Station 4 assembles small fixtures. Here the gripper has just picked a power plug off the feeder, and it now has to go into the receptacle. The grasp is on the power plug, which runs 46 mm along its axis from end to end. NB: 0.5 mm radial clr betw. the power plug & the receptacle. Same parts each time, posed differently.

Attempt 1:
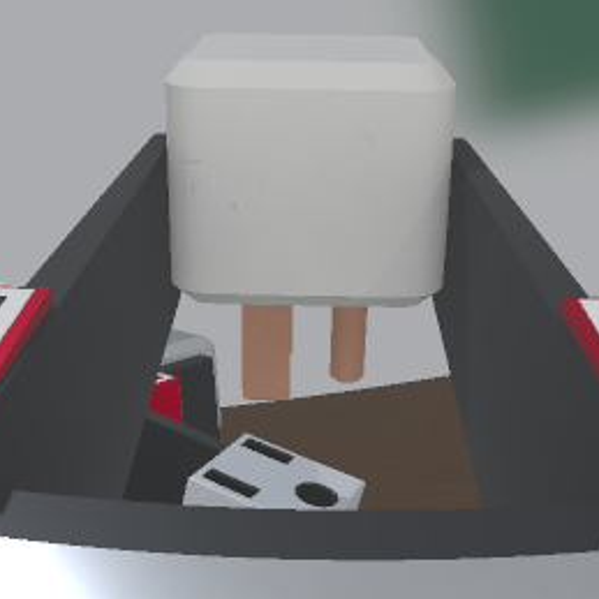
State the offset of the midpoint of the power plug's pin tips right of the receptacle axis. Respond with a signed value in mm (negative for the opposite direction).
0
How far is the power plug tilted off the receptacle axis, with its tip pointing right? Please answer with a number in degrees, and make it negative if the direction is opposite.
11
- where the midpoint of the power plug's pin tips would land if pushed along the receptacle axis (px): (277, 478)
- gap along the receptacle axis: 18 mm

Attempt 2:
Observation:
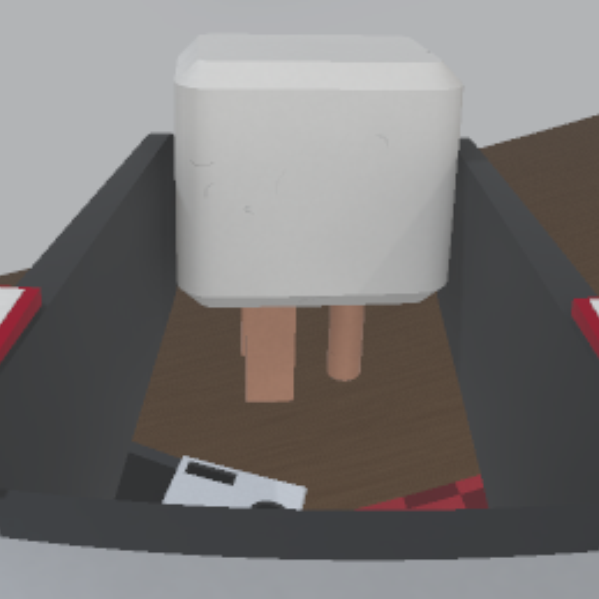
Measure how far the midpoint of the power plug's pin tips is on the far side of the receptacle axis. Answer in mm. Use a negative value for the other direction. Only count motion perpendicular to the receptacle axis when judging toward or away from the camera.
0
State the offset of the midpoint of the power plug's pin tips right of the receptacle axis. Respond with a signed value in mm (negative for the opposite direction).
5
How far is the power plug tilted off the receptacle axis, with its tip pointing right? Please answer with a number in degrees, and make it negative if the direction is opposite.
10
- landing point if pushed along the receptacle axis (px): (267, 513)
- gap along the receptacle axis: 26 mm

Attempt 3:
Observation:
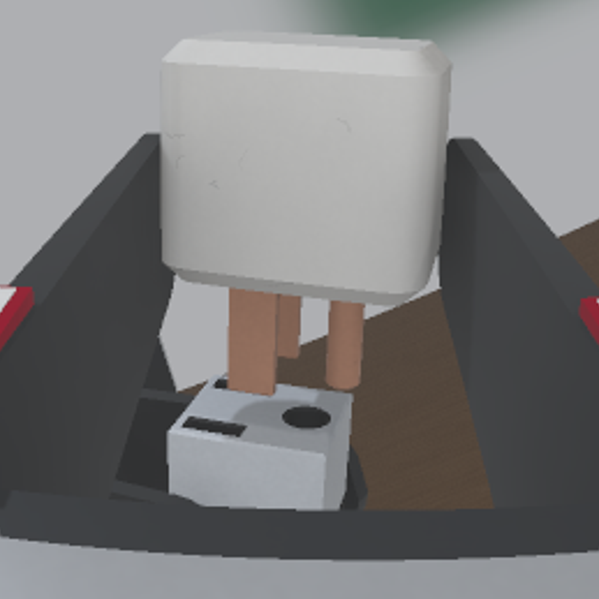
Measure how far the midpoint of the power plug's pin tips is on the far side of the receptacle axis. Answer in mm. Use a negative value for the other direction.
3
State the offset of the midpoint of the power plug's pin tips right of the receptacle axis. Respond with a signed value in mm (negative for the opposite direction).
5
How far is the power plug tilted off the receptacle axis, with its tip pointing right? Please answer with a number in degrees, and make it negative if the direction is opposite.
0
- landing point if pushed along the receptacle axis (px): (299, 402)
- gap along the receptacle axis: 4 mm

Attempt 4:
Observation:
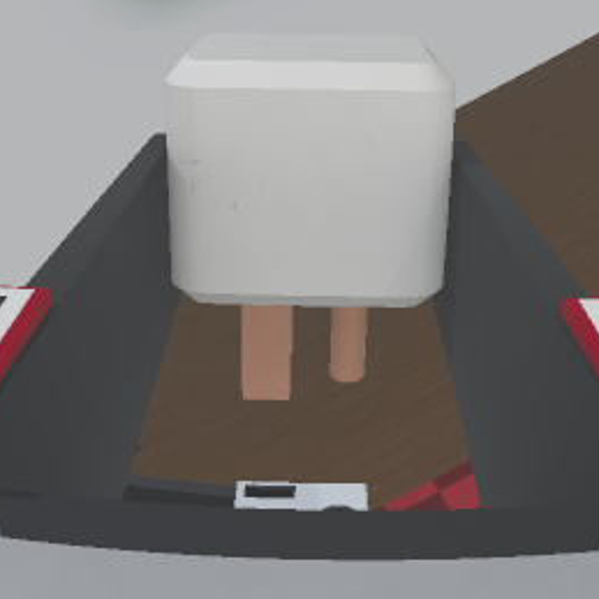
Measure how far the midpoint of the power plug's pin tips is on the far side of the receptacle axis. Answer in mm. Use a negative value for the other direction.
0
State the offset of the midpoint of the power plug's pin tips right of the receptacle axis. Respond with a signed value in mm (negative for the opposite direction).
0
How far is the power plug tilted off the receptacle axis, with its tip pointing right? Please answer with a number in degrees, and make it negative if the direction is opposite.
0
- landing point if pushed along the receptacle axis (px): (301, 517)
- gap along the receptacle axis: 26 mm

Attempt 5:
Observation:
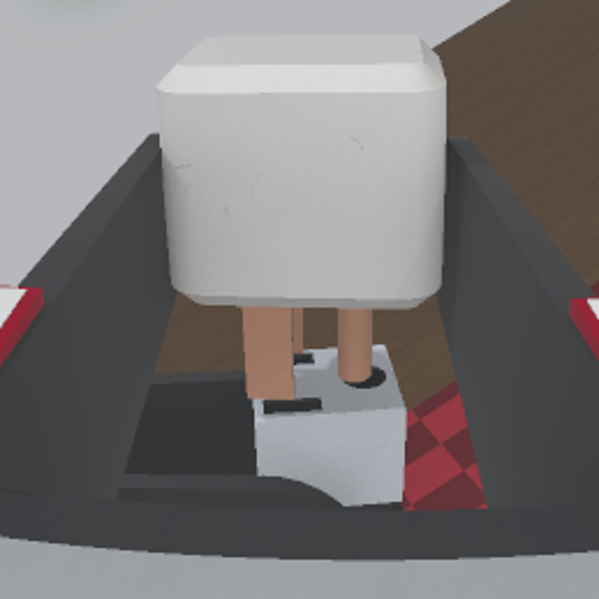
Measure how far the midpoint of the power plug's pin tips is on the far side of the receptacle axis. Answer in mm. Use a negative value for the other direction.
-4
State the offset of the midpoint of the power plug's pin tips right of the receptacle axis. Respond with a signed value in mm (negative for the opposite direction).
-2
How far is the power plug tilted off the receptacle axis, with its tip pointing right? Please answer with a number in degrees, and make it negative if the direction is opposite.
0
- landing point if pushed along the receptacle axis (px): (313, 394)
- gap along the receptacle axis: 3 mm

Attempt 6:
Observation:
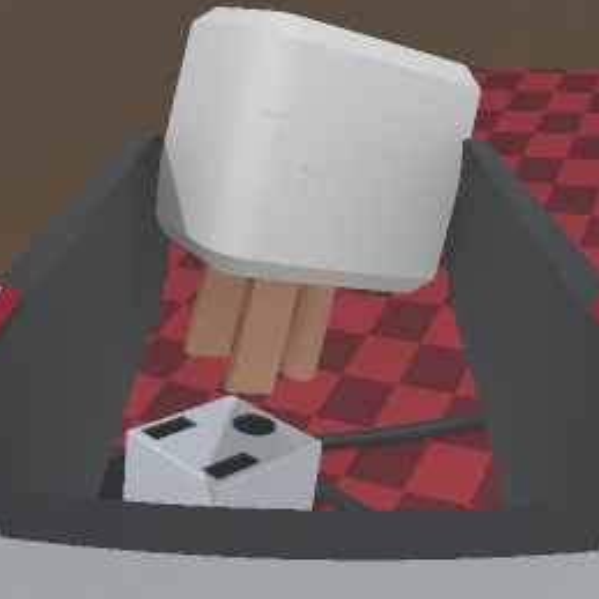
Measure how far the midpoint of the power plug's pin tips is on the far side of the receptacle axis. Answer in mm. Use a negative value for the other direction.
-4
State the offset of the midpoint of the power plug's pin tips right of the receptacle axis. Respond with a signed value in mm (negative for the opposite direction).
4
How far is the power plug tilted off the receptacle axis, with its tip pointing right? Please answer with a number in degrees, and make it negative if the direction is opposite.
-7
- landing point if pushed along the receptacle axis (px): (250, 450)
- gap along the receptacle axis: 12 mm

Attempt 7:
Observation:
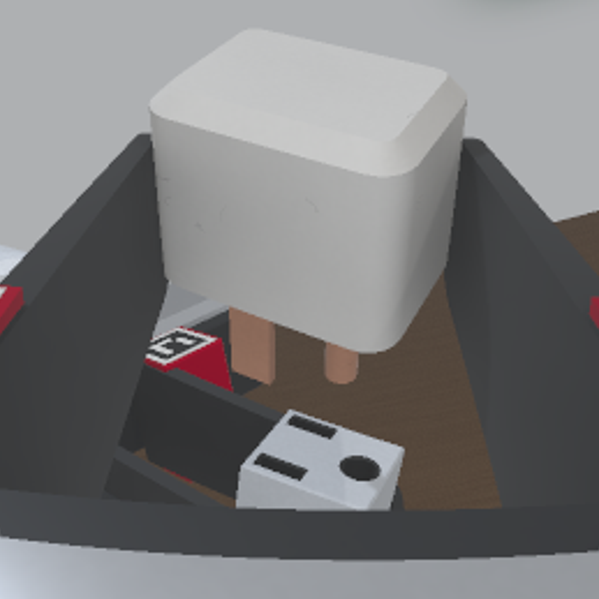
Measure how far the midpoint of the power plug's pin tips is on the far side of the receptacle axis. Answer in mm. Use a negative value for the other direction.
-2
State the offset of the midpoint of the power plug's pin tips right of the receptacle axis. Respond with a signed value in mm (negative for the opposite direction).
-6
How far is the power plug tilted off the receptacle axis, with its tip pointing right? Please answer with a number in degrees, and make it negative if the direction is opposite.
5
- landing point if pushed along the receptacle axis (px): (289, 458)
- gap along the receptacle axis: 19 mm

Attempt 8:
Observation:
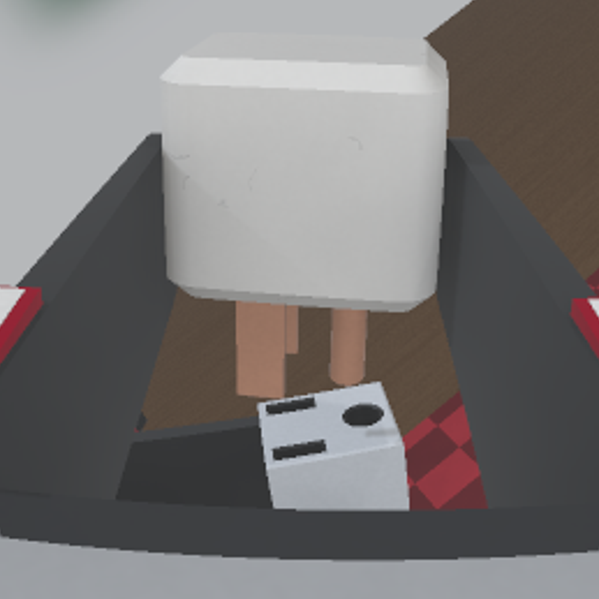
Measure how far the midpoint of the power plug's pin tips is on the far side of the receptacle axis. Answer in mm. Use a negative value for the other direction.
-11
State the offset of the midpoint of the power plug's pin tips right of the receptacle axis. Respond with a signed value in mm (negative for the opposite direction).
-2
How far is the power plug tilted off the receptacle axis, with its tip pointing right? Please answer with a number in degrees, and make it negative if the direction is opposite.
-9
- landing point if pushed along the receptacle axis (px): (318, 463)
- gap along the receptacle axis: 16 mm
